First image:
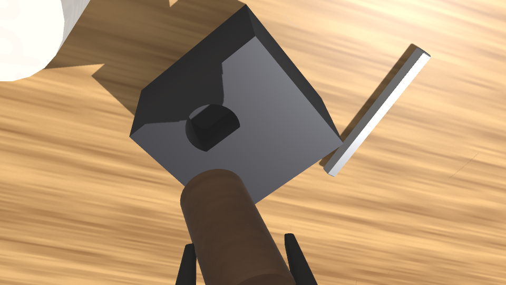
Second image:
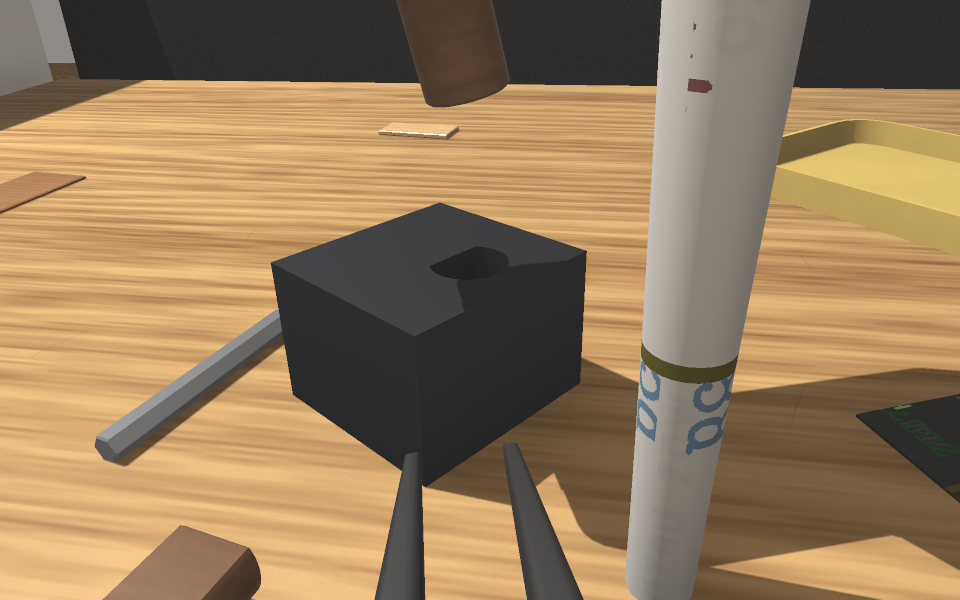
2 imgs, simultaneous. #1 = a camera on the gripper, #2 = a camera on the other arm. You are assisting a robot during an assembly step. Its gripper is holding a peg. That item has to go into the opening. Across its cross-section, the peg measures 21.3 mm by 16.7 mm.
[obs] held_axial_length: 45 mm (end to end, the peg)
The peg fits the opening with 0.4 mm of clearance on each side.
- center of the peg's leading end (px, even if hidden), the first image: (212, 195)
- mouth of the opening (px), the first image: (212, 129)
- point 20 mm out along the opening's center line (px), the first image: (213, 155)
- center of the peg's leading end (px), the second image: (468, 93)
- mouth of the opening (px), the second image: (469, 262)
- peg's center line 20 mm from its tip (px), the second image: (446, 8)
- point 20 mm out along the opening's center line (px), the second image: (467, 192)
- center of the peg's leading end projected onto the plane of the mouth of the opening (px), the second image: (472, 263)
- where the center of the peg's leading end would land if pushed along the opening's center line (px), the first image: (210, 126)
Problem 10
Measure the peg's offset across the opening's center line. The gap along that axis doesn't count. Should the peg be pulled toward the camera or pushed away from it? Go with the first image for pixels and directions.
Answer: pushed
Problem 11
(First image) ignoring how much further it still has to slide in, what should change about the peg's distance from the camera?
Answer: make it farther
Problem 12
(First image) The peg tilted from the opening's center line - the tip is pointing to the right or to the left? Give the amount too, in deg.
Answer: left, 13°
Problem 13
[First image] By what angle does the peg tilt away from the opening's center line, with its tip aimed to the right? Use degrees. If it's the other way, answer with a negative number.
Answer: -13
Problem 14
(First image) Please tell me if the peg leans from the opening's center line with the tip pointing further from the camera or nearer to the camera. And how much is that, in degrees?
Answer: 0°
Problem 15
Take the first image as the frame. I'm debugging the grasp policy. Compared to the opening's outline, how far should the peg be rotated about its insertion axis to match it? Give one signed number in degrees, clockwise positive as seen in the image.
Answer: -35°
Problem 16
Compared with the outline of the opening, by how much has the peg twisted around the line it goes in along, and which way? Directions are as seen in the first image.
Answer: Clockwise, 35°.
